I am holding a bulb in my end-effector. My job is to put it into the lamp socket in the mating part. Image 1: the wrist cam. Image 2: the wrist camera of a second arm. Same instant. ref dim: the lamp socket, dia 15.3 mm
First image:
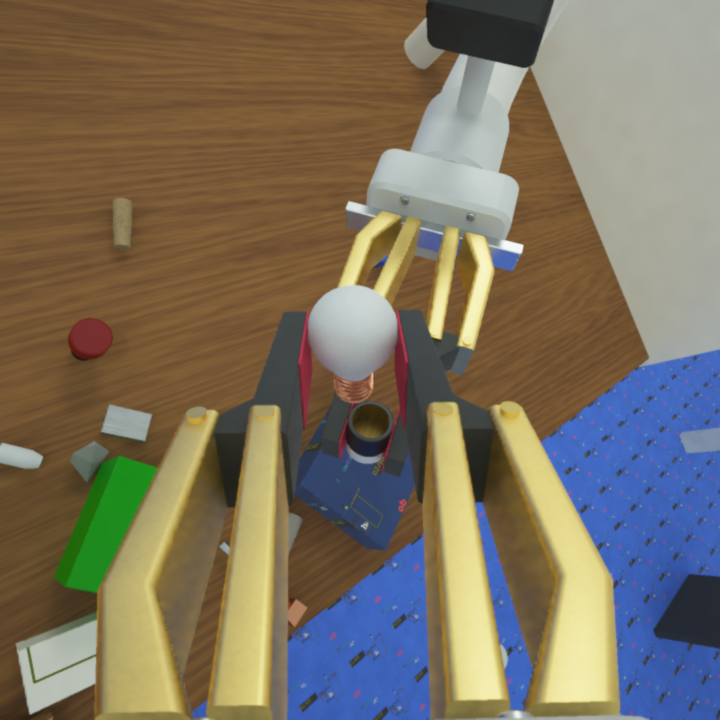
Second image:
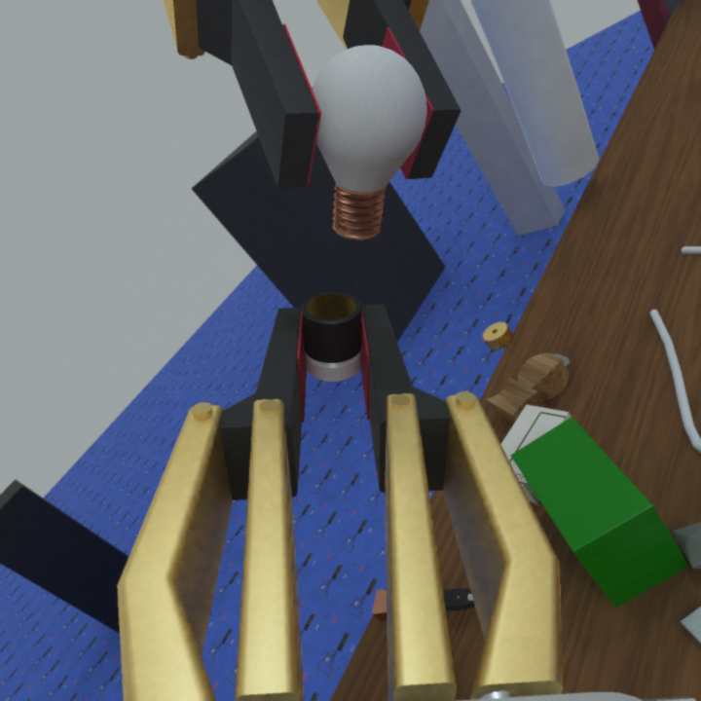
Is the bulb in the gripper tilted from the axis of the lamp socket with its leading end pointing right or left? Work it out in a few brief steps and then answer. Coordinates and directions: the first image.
Leading end at (353, 388)
30 mm back along its center line: (352, 333)
If it were straight, that would be at (358, 341)
The difference has a component of 6.8 px left
At about 3.12 px/mm, that's 6.8 / 3.12 = 2.2 mm
Its back end leans asin(2.2 / 30) = 4° that way, so its leading end points right
=> right
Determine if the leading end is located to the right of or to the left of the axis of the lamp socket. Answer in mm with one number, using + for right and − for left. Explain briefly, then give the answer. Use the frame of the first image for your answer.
Leading end at (353, 388), lamp socket at (370, 420)
Gap along the axis ≈ 24.2 mm
Pushed straight in, it lands at (350, 418)
Its miss has a component of 20.3 px left
Scale that way ≈ 2.48 px/mm
Offset = 20.3 / 2.48 = 8.2 mm
=> -8.2
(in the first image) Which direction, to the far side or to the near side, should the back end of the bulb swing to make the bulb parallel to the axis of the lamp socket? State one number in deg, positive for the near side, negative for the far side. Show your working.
If it were straight, the bulb would be seen about 30° from end-on
It's seen about 36° from end-on
Its back end leans 36 - 30 = 6° to the far side, so its leading end points to the near side
=> 6
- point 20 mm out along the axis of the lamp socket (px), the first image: (375, 396)
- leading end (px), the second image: (356, 229)
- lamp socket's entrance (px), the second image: (331, 306)
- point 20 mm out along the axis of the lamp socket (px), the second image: (328, 246)
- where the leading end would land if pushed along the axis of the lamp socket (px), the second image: (356, 302)
